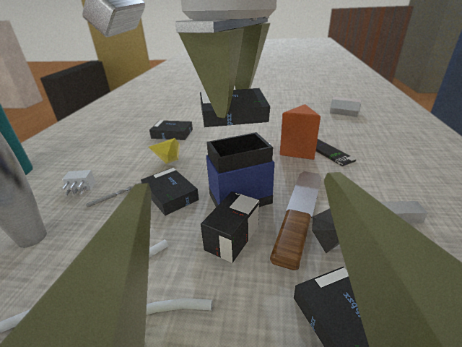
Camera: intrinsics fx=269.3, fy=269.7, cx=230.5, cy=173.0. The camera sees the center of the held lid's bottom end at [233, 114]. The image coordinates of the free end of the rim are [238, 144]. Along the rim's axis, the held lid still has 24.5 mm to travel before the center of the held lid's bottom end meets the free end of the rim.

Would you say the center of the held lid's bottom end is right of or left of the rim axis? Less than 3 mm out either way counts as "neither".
Left

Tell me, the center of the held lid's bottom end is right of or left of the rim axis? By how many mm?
4.2 mm left

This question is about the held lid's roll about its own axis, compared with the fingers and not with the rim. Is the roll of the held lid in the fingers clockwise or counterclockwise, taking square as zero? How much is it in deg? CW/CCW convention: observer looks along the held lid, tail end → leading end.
29° counterclockwise

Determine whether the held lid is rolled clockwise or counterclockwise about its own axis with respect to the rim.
Clockwise

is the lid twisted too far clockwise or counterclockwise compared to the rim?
clockwise

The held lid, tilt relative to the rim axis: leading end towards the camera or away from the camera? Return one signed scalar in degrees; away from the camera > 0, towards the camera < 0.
7

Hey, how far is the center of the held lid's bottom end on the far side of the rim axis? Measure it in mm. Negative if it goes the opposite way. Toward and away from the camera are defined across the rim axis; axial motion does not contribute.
9.9

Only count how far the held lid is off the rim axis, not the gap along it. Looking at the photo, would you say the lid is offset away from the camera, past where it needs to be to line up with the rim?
Yes

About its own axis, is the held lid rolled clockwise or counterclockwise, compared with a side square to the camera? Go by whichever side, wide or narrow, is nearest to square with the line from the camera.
Counterclockwise

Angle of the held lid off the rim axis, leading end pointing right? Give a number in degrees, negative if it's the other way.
-2
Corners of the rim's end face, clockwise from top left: [206, 141], [256, 132], [273, 147], [217, 158]
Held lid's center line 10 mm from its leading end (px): [233, 103]
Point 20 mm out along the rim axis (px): [238, 123]
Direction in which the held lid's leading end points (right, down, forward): [0.01, 0.77, 0.63]
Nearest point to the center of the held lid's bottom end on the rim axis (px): [238, 118]
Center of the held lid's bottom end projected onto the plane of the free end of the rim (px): [234, 139]
